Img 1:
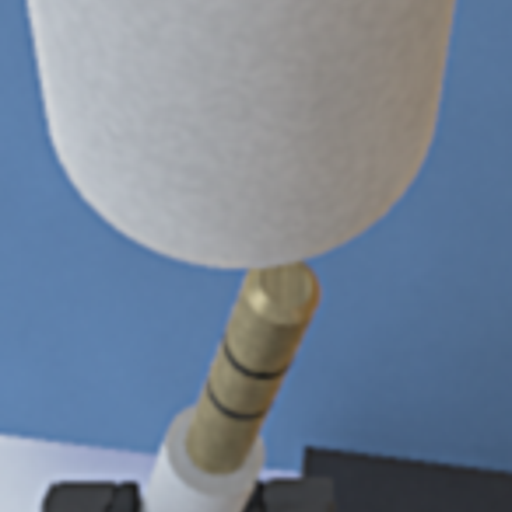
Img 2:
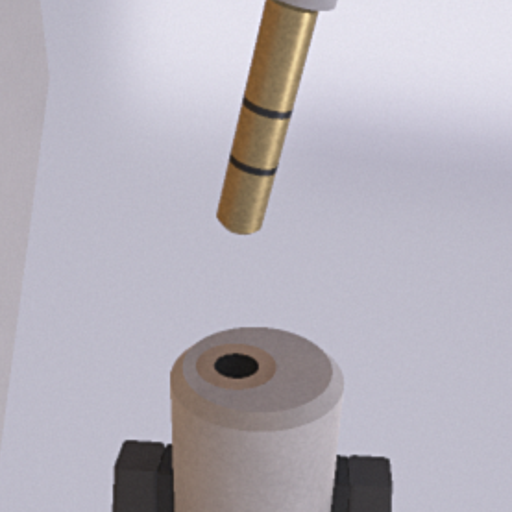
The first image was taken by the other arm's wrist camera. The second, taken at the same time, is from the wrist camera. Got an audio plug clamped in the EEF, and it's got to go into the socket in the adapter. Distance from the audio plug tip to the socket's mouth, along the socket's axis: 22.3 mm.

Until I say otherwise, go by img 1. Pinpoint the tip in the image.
[285, 282]

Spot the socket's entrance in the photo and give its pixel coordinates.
[289, 109]

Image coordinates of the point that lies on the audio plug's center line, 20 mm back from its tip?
[236, 400]

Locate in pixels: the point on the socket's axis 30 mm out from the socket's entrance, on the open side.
[281, 339]

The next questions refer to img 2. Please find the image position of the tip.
[237, 226]

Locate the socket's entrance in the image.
[236, 366]

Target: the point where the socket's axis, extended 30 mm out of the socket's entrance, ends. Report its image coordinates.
[239, 173]

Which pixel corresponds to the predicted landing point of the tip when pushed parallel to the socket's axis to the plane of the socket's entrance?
[235, 363]

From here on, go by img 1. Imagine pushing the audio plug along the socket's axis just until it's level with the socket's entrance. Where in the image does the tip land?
[292, 102]

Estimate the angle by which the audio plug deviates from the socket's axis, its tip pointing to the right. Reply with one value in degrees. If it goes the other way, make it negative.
12

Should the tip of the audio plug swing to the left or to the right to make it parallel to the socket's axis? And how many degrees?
12° left
